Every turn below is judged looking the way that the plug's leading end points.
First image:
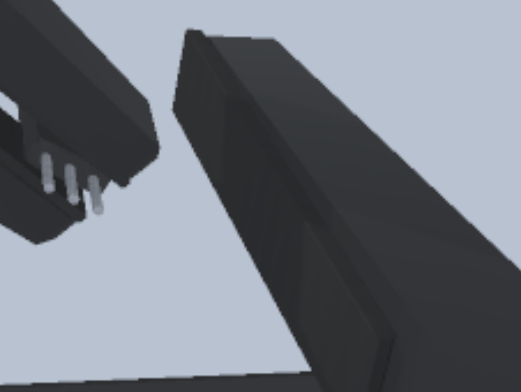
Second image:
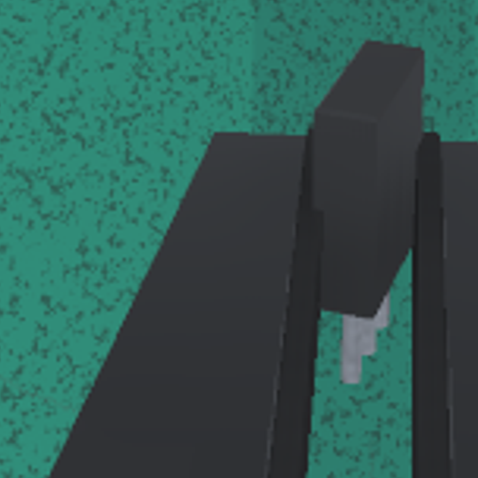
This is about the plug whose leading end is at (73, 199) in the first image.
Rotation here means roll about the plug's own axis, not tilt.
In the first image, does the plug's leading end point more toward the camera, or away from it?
Toward
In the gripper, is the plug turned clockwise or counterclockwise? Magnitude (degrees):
Clockwise, 15.9°
